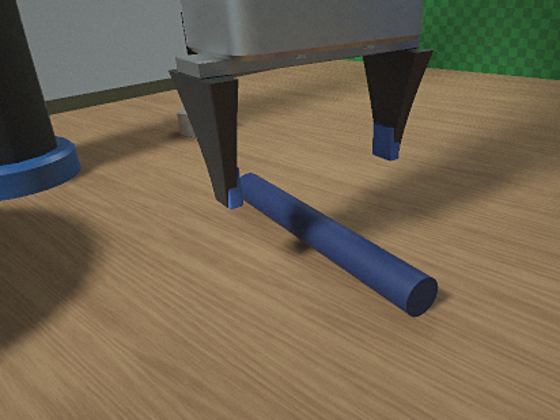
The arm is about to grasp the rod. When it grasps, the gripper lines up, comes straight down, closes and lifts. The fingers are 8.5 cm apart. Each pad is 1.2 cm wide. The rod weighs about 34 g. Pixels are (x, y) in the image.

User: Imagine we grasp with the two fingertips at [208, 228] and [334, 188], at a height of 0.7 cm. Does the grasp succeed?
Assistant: Yes
